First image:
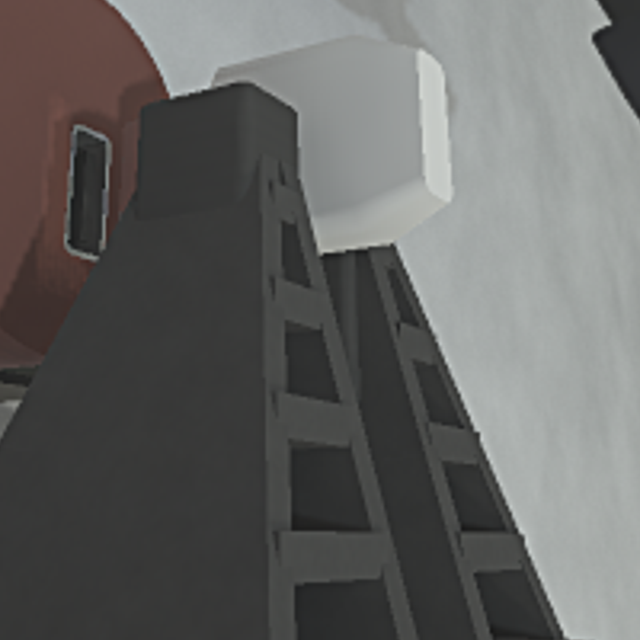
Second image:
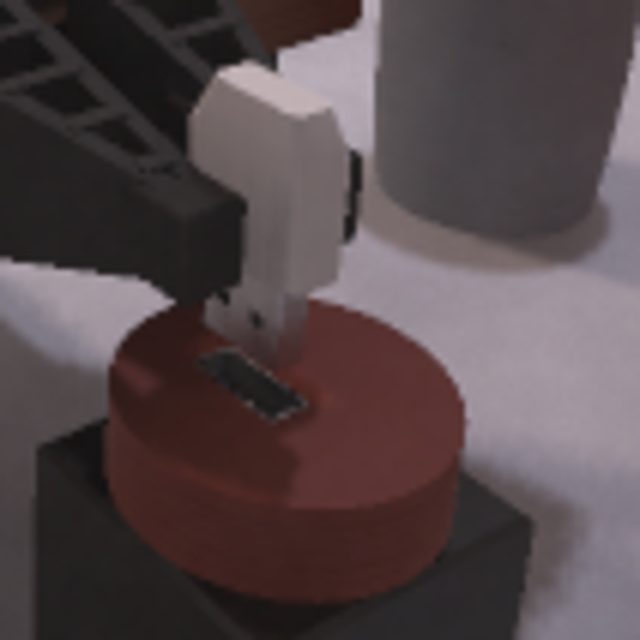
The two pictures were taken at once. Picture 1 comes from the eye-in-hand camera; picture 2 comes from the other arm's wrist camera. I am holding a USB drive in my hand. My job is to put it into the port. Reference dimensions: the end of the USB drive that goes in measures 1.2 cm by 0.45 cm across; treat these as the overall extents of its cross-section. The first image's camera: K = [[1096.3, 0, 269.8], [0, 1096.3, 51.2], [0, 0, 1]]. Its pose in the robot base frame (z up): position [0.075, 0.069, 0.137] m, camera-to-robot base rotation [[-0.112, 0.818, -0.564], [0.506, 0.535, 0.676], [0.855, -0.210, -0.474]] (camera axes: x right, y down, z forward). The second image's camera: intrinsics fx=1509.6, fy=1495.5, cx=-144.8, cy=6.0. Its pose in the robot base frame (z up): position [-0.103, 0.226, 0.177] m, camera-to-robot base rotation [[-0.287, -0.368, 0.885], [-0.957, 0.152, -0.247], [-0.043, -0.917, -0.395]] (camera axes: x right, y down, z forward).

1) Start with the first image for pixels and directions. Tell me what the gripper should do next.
It's lined up and straight, so guide it straight in.
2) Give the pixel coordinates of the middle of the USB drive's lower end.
(133, 184)
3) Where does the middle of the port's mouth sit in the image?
(88, 192)
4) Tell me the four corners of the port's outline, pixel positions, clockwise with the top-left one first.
(76, 128), (107, 141), (100, 257), (67, 247)
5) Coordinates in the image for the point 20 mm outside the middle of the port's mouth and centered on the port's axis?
(250, 161)
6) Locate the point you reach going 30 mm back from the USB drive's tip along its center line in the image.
(401, 131)
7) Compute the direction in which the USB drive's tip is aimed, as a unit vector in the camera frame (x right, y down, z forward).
[-0.85, 0.21, 0.48]
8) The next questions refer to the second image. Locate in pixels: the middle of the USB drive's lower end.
(251, 342)
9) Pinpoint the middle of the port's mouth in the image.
(249, 382)
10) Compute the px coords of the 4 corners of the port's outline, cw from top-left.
(196, 362), (229, 348), (304, 403), (271, 419)
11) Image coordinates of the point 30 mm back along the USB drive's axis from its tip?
(270, 115)
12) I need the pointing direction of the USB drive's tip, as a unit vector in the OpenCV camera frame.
[0.03, 0.92, 0.39]
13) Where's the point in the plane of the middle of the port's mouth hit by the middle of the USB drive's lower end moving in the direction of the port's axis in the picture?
(248, 383)
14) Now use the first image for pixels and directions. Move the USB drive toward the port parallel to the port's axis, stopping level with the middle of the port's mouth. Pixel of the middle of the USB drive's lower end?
(89, 192)
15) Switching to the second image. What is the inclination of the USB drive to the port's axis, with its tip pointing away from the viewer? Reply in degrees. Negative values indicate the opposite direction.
0
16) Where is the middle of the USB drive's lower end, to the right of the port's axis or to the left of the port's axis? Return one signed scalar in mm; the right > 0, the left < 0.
0
